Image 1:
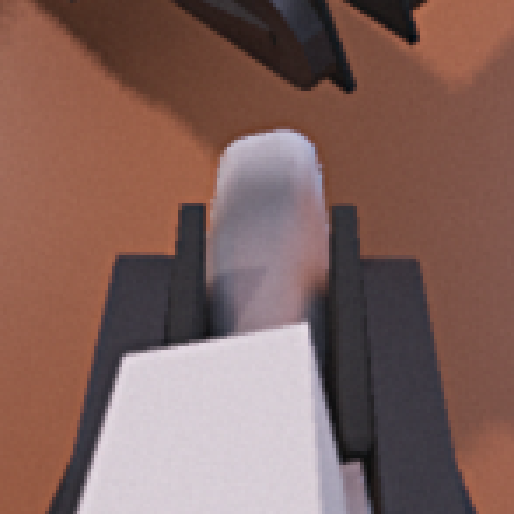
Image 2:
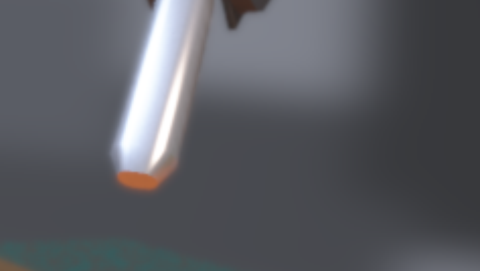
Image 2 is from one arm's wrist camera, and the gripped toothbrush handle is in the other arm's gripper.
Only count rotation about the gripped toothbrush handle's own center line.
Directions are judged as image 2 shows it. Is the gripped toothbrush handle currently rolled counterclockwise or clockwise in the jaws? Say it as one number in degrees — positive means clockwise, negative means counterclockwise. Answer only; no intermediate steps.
13

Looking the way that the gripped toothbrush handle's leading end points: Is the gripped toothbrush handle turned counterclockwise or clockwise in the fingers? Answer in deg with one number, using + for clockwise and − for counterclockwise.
-13

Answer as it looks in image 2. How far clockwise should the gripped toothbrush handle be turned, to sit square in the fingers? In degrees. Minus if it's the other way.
-13

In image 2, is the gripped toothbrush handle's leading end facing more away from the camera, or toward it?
toward
